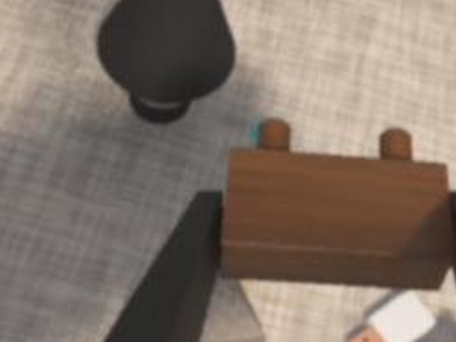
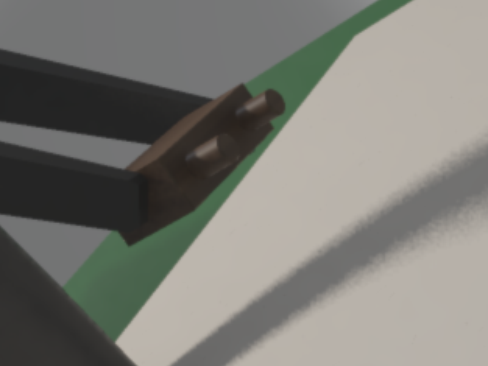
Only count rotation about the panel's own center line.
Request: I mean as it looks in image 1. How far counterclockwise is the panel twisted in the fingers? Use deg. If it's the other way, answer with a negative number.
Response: -8
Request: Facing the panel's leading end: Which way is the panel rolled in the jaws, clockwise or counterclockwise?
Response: counterclockwise
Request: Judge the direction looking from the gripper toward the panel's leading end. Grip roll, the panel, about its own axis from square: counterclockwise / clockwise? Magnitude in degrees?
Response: clockwise, 8 degrees
